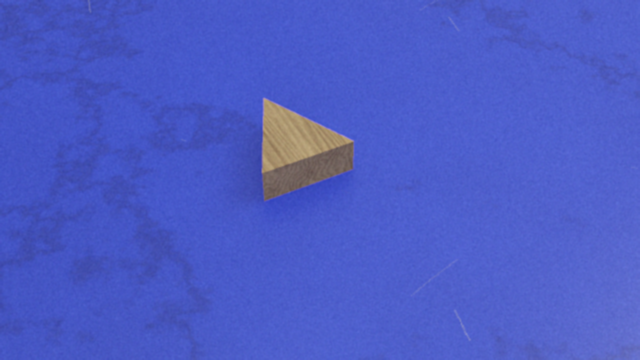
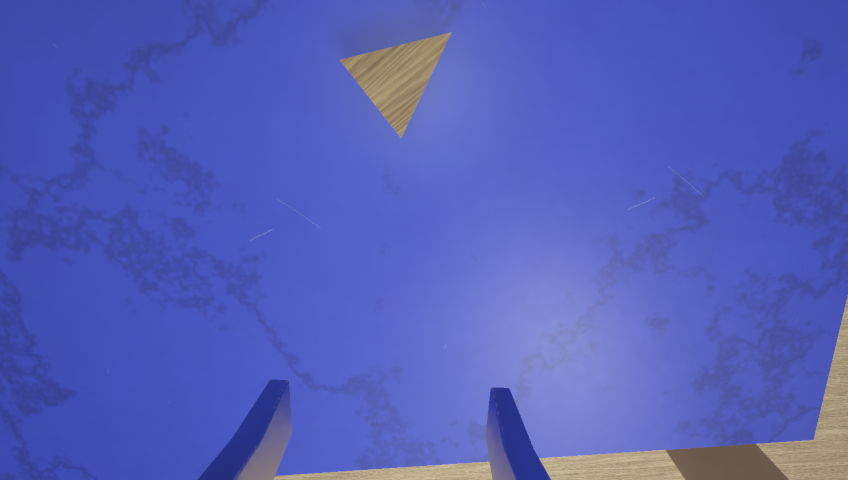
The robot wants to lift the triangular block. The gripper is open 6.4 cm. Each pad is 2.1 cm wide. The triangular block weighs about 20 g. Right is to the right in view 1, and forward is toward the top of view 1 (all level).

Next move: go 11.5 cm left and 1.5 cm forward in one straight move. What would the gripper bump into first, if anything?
Nothing
